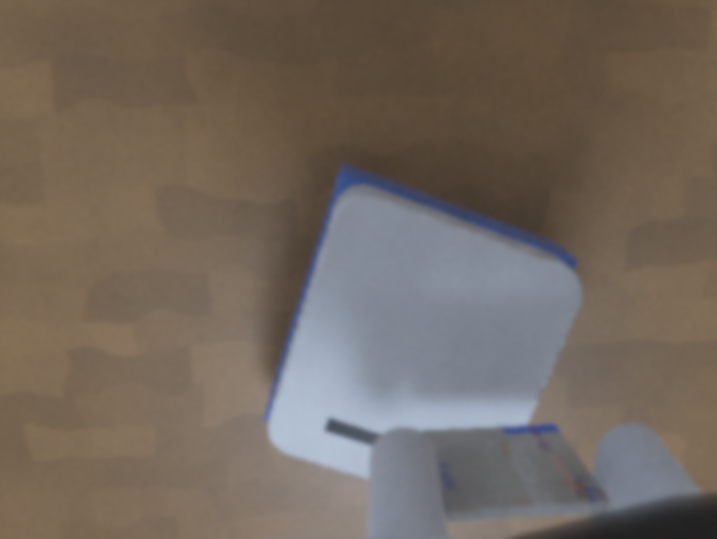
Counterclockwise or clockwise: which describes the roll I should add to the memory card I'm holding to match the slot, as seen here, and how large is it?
Clockwise, 20.5°.

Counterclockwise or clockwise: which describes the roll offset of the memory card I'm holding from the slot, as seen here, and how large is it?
Counterclockwise, 20.5°.

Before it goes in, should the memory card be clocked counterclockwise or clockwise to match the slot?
clockwise

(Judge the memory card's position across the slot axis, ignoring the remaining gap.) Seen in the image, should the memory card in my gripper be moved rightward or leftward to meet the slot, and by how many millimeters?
Leftward, 18.3 mm

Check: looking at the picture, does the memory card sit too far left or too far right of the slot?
Too far right

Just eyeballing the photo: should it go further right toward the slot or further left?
It should go further left.

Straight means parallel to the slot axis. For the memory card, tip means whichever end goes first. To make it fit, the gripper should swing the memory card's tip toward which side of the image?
Right

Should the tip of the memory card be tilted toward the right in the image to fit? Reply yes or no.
yes

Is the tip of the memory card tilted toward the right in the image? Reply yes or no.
no

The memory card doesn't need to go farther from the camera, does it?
Yes, it does.

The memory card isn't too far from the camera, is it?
No, it isn't.
